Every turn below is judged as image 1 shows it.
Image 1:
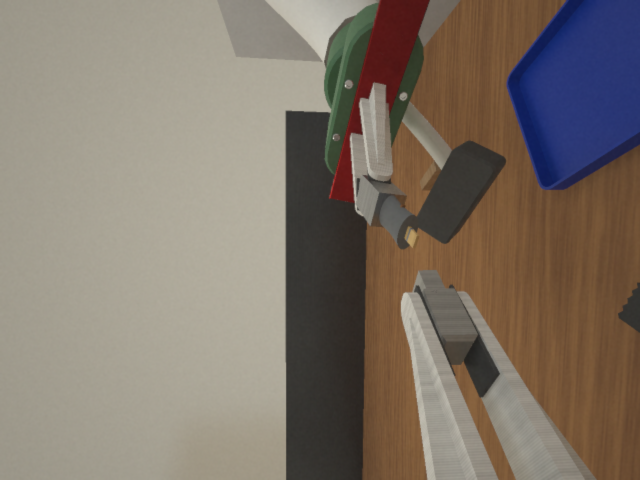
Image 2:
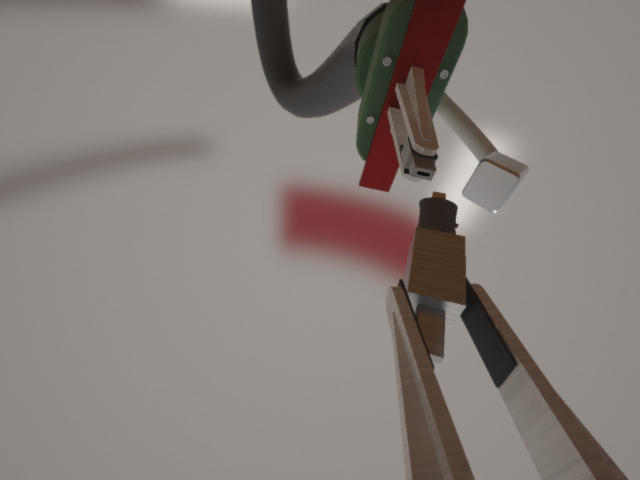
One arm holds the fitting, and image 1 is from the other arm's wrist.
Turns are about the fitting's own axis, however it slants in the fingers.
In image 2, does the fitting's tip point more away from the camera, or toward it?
away
